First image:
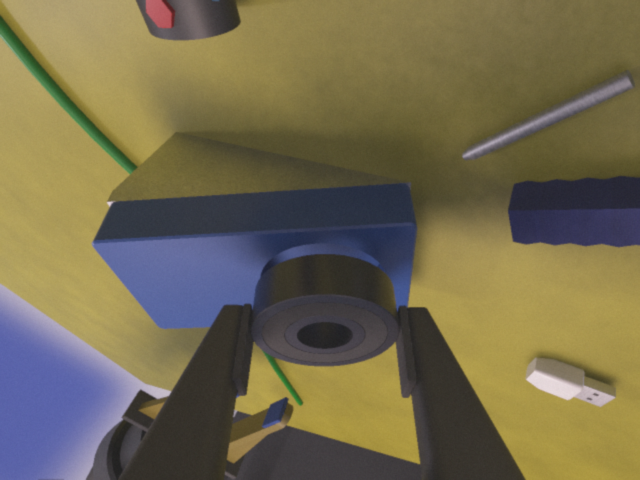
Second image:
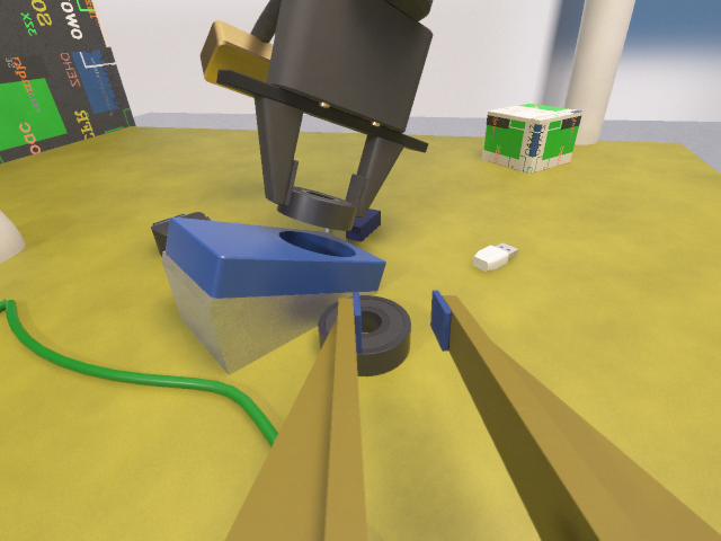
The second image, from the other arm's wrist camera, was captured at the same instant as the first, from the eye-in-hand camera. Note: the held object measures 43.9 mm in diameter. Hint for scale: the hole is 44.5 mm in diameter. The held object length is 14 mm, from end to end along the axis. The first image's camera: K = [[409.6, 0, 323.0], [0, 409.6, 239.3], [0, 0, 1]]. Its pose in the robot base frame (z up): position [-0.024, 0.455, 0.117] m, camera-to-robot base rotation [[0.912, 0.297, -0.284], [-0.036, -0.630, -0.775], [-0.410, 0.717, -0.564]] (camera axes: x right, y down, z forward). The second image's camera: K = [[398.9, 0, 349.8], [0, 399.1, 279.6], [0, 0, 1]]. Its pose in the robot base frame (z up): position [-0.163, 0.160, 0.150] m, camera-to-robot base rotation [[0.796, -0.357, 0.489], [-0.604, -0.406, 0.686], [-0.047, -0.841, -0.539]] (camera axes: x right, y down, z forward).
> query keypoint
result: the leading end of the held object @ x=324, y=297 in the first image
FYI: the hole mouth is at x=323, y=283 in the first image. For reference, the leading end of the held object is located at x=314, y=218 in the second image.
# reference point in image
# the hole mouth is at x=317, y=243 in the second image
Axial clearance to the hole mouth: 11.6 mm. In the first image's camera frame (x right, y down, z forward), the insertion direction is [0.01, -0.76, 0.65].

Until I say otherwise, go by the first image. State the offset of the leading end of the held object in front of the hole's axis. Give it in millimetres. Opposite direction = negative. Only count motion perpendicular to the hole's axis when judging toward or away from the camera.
9.6

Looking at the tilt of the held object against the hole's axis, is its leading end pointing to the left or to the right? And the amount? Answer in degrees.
1° left

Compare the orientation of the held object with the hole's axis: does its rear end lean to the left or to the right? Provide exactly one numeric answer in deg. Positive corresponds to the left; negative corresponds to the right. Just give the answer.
-1
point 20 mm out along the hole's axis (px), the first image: x=322, y=335
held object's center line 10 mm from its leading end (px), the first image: x=324, y=325
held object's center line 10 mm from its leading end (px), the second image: x=318, y=201
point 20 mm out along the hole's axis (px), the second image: x=326, y=208
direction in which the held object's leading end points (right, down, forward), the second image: [-0.27, 0.92, 0.27]
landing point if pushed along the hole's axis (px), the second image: x=309, y=238
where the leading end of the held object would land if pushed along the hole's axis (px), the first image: x=324, y=267

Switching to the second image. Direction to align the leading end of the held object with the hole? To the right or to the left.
right

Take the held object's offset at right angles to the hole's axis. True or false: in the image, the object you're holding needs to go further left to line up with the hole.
False
